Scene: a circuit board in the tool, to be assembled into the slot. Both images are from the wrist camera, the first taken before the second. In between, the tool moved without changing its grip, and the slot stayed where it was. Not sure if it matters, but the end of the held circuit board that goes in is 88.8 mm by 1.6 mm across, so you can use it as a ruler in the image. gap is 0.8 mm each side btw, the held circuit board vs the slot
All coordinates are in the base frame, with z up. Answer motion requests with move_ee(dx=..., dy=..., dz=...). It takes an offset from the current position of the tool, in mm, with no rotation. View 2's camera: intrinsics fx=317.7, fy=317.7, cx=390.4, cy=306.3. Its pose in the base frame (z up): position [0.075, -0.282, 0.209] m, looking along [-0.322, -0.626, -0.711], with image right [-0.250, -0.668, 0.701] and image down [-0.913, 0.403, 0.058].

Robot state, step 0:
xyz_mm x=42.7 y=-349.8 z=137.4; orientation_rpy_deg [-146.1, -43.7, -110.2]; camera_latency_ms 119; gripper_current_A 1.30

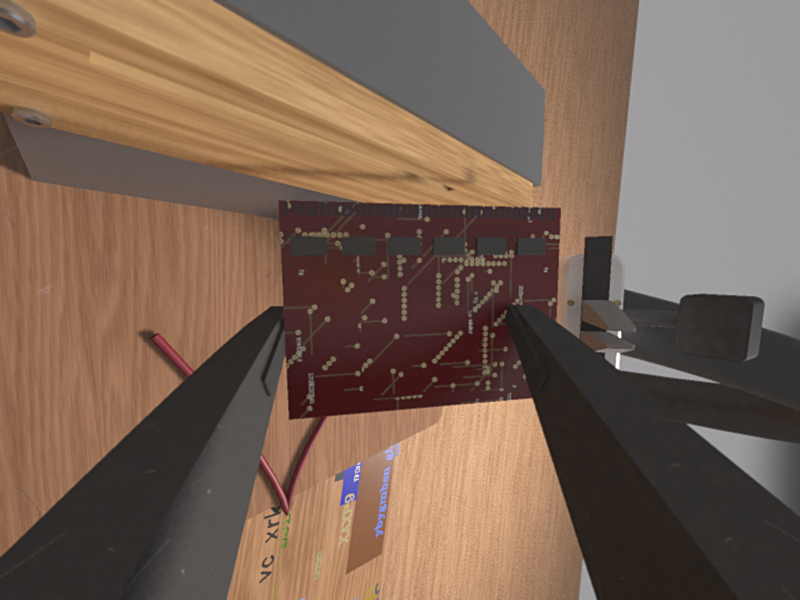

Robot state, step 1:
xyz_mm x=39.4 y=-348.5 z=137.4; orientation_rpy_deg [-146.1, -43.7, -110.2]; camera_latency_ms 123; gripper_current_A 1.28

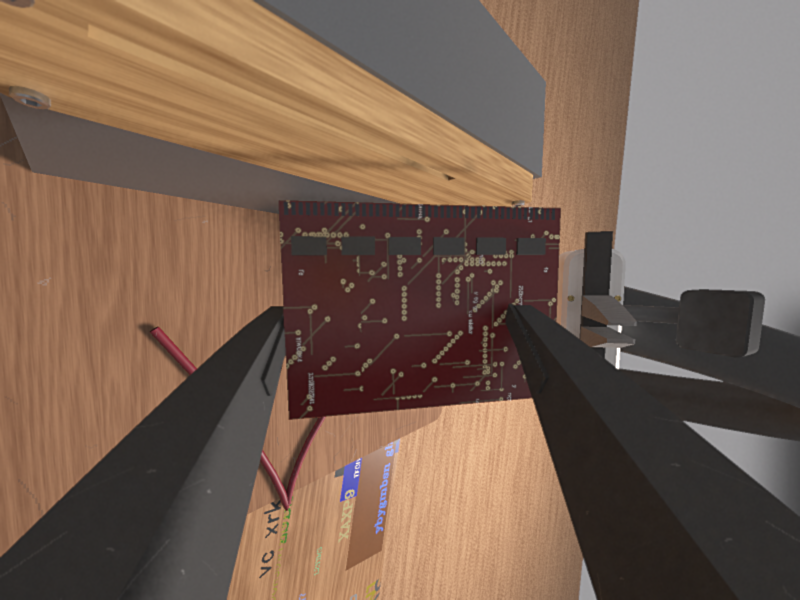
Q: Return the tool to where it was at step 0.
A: move_ee(dx=3.3, dy=-1.3, dz=0.0)
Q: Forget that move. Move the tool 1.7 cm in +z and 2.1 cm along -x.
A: move_ee(dx=-21.0, dy=0.0, dz=17.0)
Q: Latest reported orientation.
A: [-146.1, -43.7, -110.2]
